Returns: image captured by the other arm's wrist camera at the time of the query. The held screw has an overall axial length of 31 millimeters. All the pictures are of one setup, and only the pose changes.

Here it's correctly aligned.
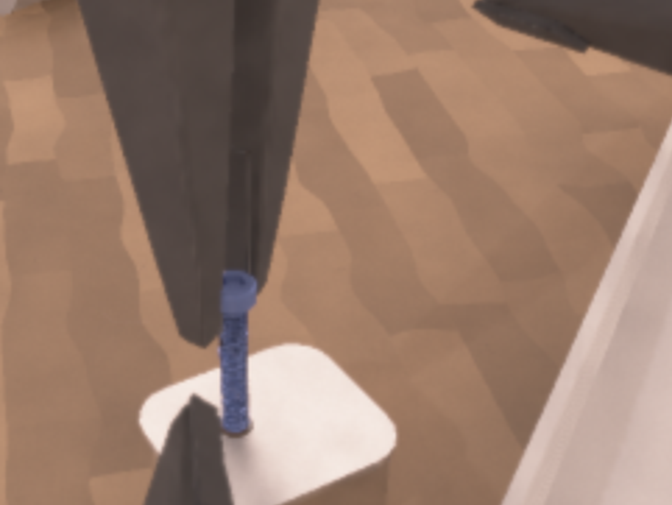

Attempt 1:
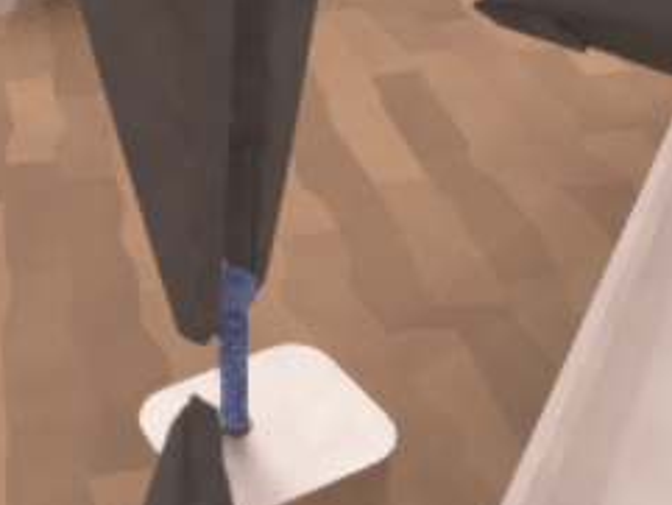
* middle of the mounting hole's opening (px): [235, 424]
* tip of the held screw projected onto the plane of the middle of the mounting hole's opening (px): [235, 425]
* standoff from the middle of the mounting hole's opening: 1.2 mm

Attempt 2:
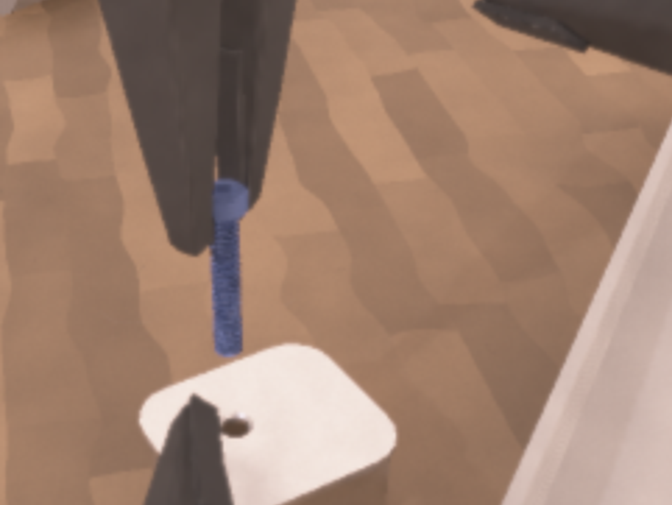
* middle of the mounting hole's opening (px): [235, 424]
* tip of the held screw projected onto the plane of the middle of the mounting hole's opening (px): [230, 414]
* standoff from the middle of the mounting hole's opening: 15.1 mm

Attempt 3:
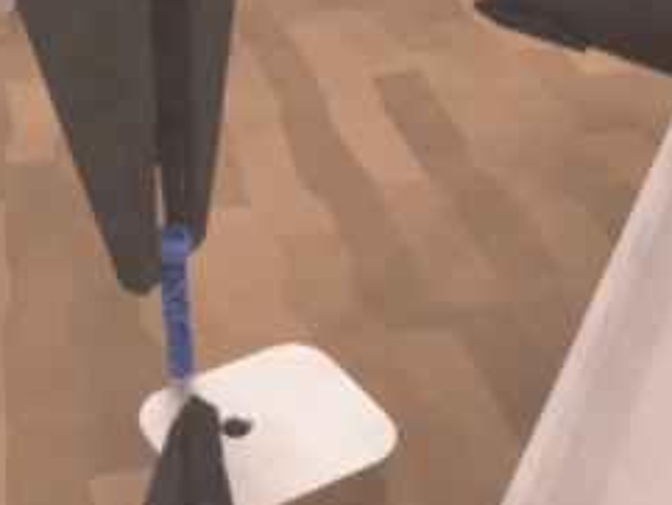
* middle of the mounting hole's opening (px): [235, 424]
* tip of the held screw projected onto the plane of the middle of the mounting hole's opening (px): [181, 374]
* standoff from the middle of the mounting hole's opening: 0.6 mm

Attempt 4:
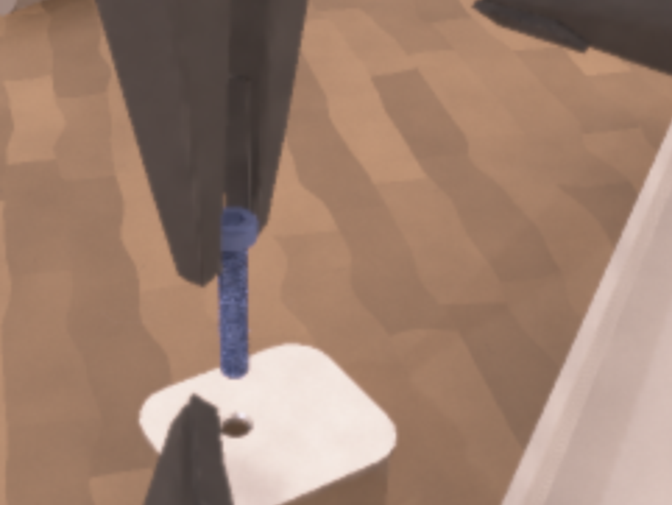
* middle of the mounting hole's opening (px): [235, 424]
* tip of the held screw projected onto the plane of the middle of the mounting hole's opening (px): [235, 425]
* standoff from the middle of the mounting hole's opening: 12.5 mm

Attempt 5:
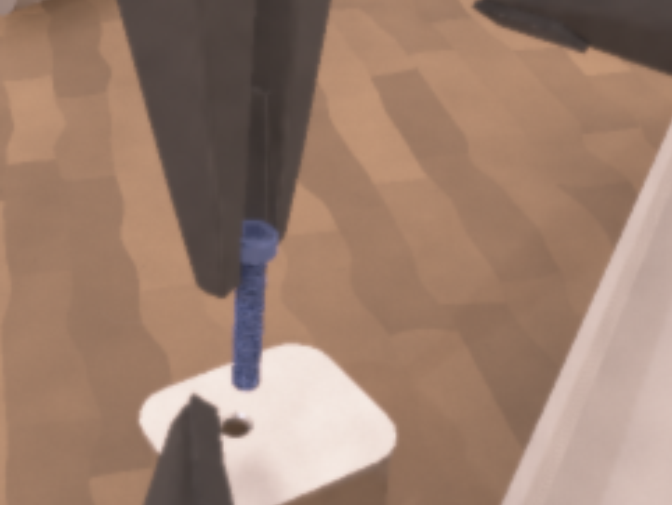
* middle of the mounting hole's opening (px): [235, 424]
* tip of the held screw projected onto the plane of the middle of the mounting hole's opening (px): [246, 429]
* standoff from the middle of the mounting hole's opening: 10.6 mm

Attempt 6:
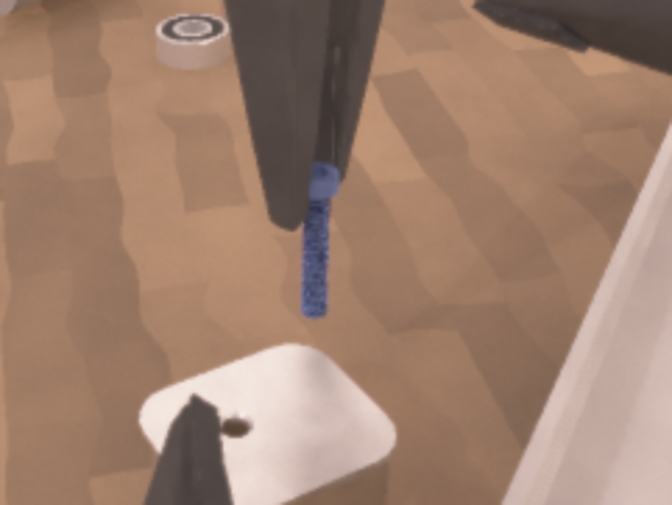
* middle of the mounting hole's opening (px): [235, 424]
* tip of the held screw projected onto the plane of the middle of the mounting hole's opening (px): [313, 337]
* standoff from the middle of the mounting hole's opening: 6.3 mm

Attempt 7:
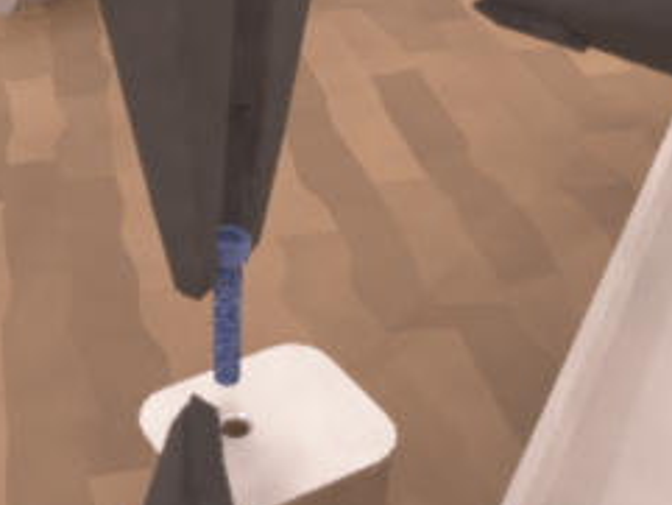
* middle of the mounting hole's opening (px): [235, 424]
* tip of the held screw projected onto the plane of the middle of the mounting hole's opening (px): [227, 397]
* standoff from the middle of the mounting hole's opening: 4.5 mm
